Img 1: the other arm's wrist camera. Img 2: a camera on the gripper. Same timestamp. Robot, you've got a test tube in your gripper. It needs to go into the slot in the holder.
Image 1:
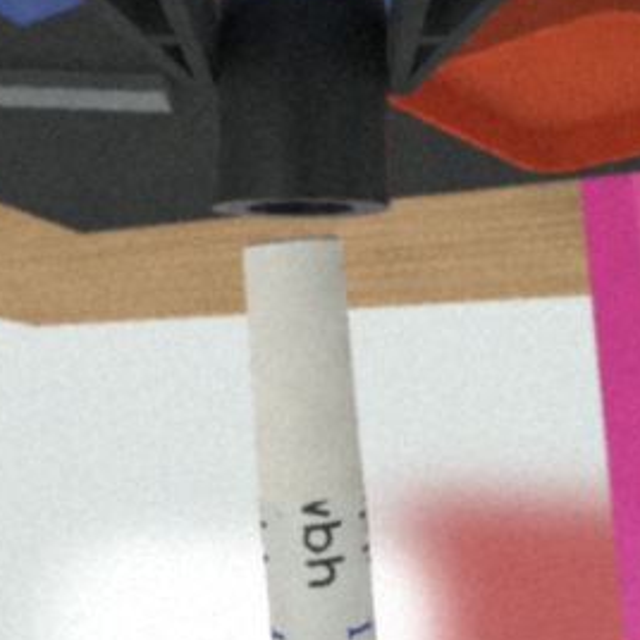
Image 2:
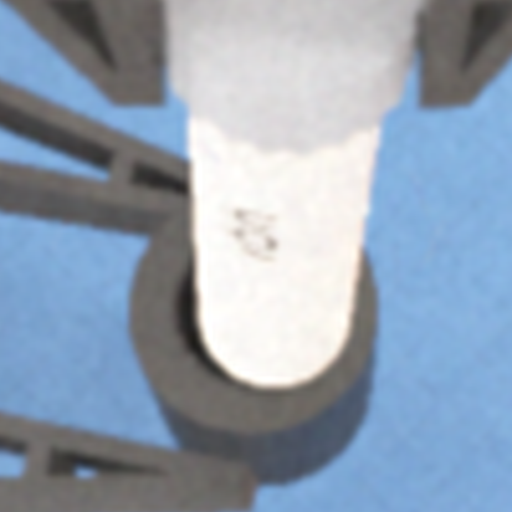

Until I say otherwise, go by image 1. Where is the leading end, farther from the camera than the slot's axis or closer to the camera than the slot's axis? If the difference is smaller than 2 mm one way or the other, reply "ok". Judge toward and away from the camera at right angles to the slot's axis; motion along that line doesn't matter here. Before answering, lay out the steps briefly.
Image 1: leading end at [291, 239], slot at [301, 209]
Image 2: leading end at [275, 316], slot at [253, 305]
Let g be the gap along the axis, d the offset away from image 1's camera, and s the offset to the right in image 1
s ≈ -1.8 mm
In image 1 it looks 5.6 mm out along the axis: 0.99 g + 0.12 d = 5.6
In image 2 it looks 2.6 mm across the axis (right is positive): 0.9 d + 0.43 s = 2.6
Solving: g = 5.2 mm, d = 3.7 mm
=> farther
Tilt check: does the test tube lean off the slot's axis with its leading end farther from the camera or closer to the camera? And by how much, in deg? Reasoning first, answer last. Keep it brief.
If it were straight, the test tube would be seen about 85° from end-on
It's seen about 87° from end-on
Its tail end leans 87 - 85 = 2° farther from the camera, so its leading end points closer to the camera
=> 2° closer
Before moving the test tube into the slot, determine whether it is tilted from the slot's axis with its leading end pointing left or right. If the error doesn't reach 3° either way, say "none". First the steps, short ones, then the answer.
Leading end at [291, 239]
50 mm back along its center line: [314, 529]
If it were straight, that would be at [288, 532]
The difference has a component of 26.3 px right
At about 5.75 px/mm, that's 26.3 / 5.75 = 4.6 mm
Its tail end leans asin(4.6 / 50) = 5° that way, so its leading end points left
=> left
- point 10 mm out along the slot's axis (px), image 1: [301, 264]
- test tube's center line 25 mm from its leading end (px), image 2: [279, 244]
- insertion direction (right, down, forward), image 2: [-0.01, 0.40, 0.92]
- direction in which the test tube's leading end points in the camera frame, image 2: [-0.06, 0.47, 0.88]
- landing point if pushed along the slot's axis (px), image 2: [276, 326]
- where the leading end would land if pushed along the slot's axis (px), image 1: [291, 211]
